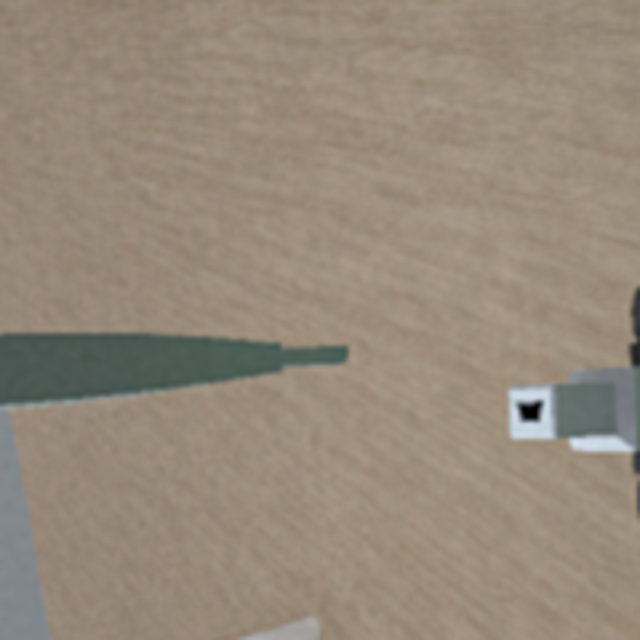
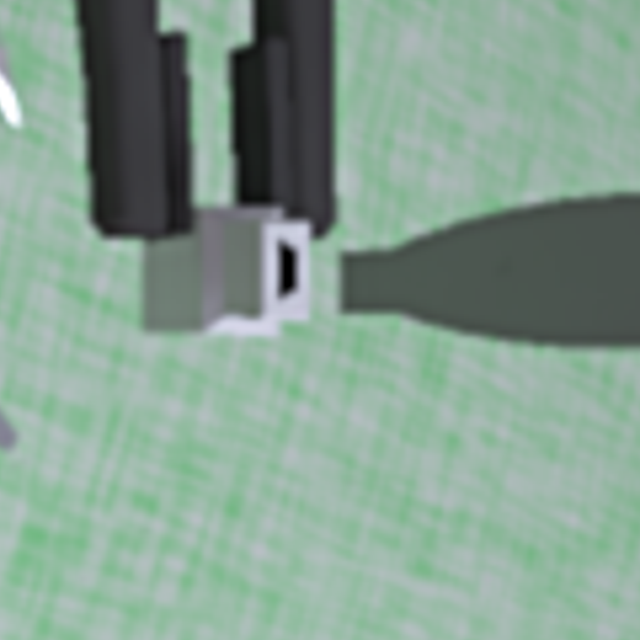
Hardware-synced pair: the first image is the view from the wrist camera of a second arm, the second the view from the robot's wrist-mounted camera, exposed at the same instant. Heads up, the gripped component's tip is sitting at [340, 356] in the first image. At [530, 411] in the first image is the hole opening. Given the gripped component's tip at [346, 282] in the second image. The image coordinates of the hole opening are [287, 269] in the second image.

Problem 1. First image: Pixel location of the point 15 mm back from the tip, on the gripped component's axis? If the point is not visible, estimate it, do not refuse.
[189, 363]

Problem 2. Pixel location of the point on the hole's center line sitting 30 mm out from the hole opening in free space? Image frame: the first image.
[248, 420]

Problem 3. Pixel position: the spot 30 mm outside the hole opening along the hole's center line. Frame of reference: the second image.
[473, 265]

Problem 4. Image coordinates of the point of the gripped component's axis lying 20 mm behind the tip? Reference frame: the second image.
[494, 277]

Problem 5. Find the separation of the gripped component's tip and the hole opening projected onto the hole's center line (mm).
20.2

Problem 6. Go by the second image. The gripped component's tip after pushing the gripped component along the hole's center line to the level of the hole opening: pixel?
[232, 283]

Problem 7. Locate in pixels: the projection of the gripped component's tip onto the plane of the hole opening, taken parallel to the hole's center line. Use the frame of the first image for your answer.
[521, 354]

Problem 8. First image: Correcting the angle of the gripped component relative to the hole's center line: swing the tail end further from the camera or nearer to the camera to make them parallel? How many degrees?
1.0° further

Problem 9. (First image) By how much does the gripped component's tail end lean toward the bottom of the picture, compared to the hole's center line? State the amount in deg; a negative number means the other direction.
1.6

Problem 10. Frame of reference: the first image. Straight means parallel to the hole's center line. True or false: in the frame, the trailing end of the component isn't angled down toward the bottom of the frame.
False

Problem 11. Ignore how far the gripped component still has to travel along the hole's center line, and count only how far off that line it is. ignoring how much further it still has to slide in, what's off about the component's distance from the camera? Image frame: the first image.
it's too far

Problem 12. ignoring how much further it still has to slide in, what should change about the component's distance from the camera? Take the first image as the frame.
make it closer

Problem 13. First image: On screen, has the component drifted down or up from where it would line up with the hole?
Up

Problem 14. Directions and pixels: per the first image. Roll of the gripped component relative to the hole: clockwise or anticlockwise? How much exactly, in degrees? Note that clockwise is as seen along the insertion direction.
1.6° anticlockwise

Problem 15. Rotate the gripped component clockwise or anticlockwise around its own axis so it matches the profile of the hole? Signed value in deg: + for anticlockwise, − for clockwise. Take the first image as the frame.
-1.6

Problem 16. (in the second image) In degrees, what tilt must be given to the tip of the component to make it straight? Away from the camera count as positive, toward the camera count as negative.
+1.6°

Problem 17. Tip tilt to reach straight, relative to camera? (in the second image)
1.6° away from the camera.
